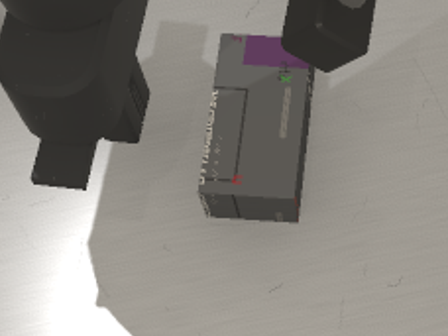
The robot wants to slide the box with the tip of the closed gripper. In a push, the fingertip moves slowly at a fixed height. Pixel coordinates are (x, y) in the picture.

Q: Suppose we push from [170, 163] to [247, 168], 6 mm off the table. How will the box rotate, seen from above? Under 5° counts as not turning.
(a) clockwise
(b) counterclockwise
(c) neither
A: b
